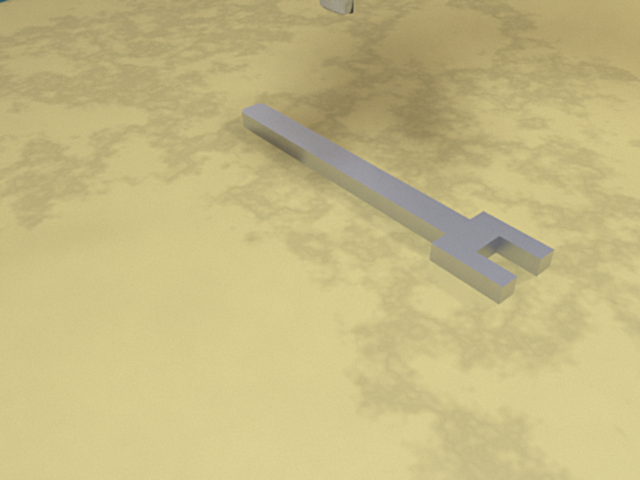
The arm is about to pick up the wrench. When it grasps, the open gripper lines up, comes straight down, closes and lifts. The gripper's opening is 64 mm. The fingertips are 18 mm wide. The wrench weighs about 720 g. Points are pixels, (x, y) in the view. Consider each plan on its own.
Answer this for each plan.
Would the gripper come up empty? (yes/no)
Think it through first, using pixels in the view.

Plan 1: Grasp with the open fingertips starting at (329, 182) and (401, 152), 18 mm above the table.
Way in: clear.
Between the pads: nothing. They close 5 mm short of it.
Answer: yes

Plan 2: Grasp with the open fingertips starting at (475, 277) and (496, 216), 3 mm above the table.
Way in: a finger hits the wrench at (492, 270).
Answer: yes

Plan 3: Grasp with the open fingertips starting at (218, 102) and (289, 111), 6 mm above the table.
Way in: clear.
The fingers overlap it by 8 mm from their tips.
They only catch its edge, so the first finger pushes it aside.
Answer: yes

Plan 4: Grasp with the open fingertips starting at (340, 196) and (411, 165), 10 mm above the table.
Way in: clear.
The fingers overlap it by 3 mm from their tips.
Width at the pads: 23 mm
Once gripped, the pads press on it head-on.
Weight: about 720 g
Center of mass: (376, 187), 3 mm horizontally from the middle of where it's gripped
The pads can hold that.
Answer: no

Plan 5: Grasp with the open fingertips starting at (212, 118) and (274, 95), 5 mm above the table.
Way in: clear.
Between the pads: nothing. They close 8 mm to the side of it.
Answer: yes
